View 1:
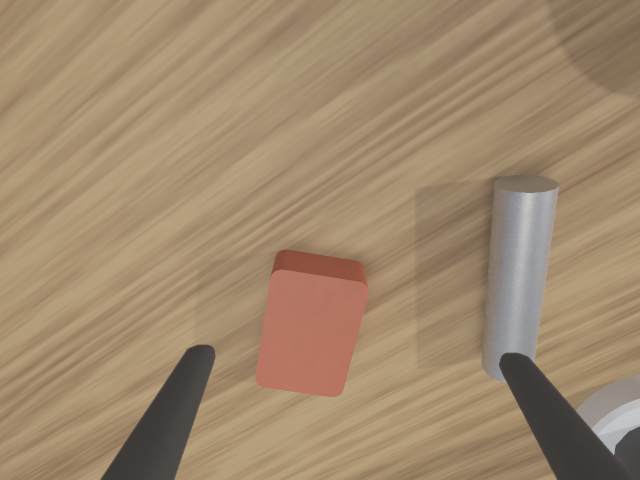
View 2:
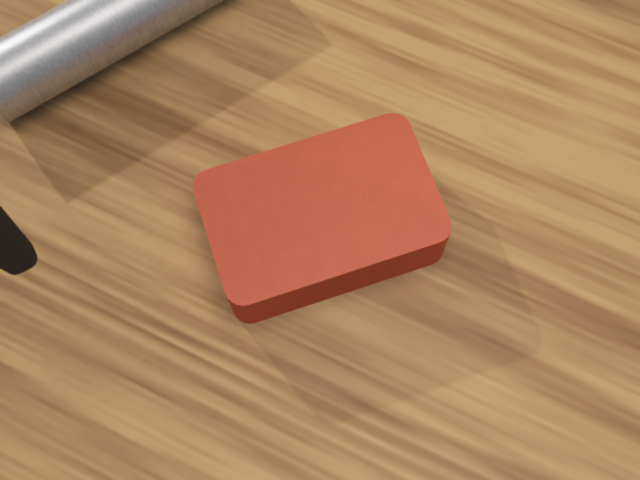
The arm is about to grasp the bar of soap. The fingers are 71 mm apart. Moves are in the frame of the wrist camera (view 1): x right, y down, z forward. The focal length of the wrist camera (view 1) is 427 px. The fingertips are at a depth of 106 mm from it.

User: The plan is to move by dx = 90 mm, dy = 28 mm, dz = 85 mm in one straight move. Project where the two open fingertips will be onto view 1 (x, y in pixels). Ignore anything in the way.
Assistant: [463, 366] and [621, 370]

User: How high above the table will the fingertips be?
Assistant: 68 mm

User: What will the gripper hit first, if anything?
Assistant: Nothing

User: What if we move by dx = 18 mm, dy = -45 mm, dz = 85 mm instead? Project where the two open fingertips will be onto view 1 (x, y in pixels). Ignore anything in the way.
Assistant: [301, 202] and [459, 206]

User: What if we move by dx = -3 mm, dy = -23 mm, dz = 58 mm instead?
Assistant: [245, 254] and [429, 259]

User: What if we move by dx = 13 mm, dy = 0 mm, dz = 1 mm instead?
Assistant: [267, 352] and [548, 359]

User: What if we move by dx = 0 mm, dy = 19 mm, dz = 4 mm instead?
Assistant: [218, 422] and [493, 430]
